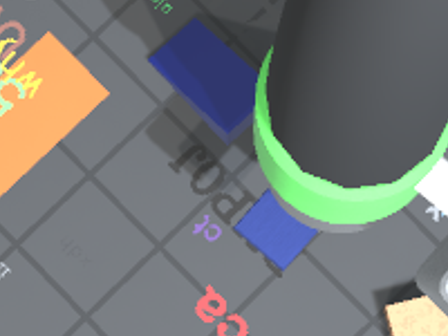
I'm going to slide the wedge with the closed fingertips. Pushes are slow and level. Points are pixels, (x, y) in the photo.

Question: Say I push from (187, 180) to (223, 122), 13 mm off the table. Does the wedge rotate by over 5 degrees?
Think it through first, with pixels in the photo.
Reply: In the photo, it goes mostly up.
The center of mass is at (221, 88).
The push's line passes right of the center of mass.
Pushing up, right of the center of mass, turns it counterclockwise.
Answer: Yes
